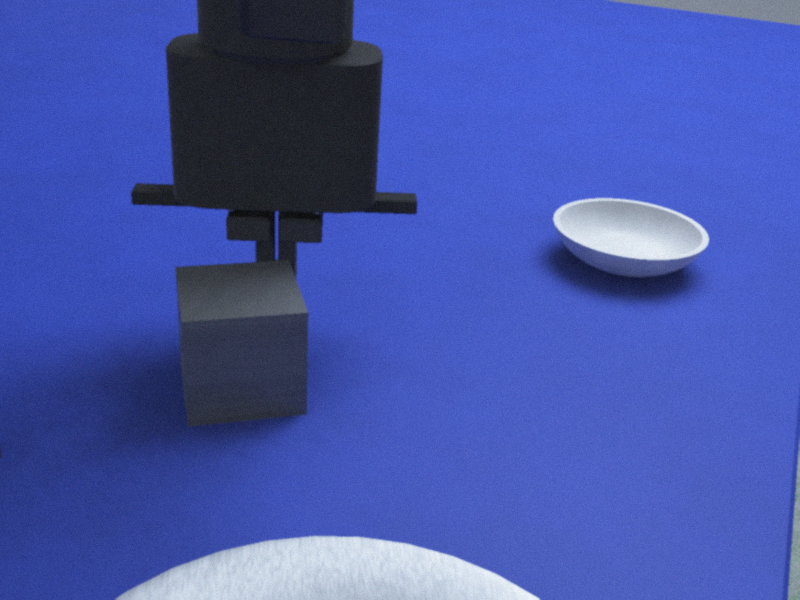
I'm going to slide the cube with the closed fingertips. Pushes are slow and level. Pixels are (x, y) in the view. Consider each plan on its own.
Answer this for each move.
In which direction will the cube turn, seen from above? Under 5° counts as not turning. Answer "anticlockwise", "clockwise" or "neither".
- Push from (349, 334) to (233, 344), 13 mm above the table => anticlockwise
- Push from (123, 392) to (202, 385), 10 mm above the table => anticlockwise
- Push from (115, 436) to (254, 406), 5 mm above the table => anticlockwise
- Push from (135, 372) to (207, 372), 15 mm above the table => anticlockwise
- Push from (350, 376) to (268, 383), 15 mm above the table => clockwise
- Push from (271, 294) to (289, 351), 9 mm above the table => clockwise
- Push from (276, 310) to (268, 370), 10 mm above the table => clockwise
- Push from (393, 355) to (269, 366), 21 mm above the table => clockwise
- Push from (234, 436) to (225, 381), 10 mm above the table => clockwise
